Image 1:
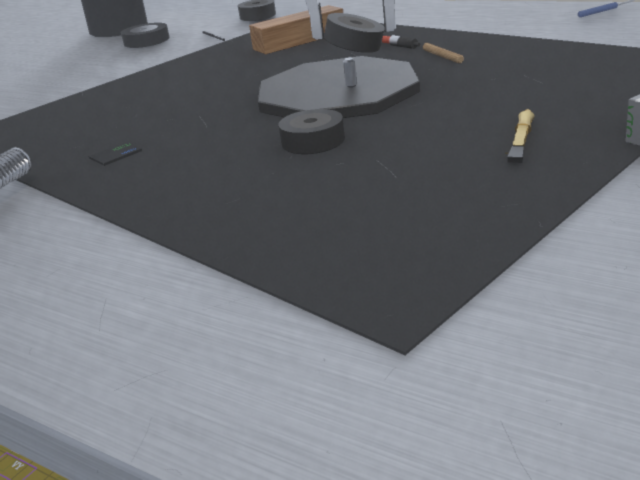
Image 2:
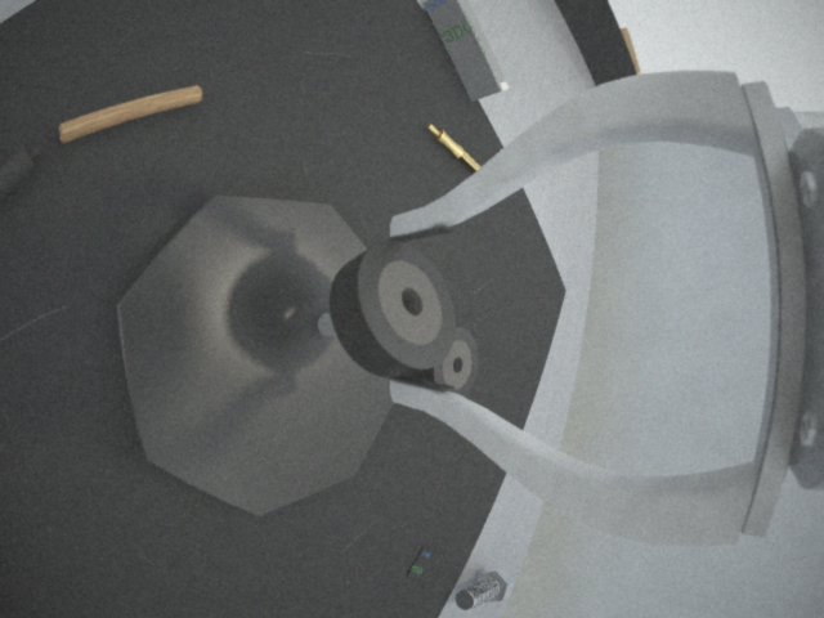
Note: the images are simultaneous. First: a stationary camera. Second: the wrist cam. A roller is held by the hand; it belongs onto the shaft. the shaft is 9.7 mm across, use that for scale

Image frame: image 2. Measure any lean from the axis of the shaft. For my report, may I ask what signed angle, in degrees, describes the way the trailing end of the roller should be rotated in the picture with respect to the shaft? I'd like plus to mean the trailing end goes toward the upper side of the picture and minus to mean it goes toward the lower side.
-18°

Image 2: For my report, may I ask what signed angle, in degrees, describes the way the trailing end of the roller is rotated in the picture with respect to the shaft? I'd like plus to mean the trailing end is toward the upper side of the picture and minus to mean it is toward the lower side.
+18°

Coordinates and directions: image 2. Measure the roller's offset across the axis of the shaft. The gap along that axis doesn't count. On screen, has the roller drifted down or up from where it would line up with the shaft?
Up
